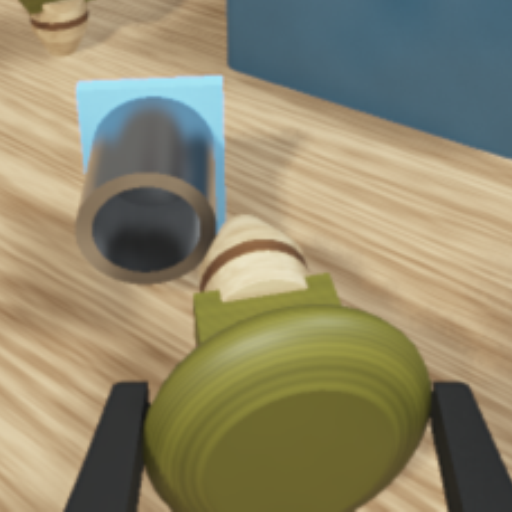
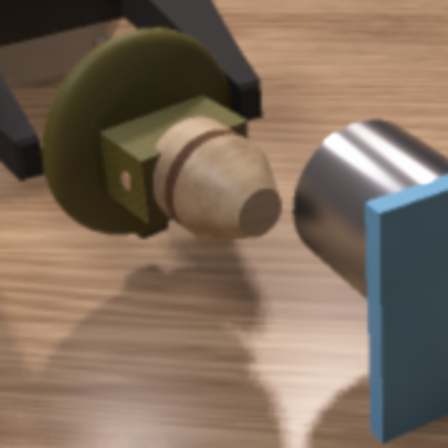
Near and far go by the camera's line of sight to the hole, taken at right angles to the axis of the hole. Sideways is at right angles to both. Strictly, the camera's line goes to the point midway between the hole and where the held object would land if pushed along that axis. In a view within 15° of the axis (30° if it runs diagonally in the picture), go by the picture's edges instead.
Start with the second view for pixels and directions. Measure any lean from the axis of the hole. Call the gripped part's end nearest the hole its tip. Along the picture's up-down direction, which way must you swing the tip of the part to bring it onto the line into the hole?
Downward
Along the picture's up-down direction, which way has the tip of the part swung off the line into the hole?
Upward
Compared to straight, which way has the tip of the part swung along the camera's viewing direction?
Away from the camera
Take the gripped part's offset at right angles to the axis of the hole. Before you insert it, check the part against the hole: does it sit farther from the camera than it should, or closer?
Closer
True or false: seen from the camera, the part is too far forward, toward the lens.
True
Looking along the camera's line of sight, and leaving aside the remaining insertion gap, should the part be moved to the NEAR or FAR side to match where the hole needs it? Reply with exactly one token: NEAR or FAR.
FAR
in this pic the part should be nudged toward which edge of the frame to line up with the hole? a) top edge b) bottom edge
a
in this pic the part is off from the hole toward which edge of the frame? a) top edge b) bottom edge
b
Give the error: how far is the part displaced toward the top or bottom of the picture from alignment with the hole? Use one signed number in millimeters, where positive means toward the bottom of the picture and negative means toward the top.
+15.0 mm
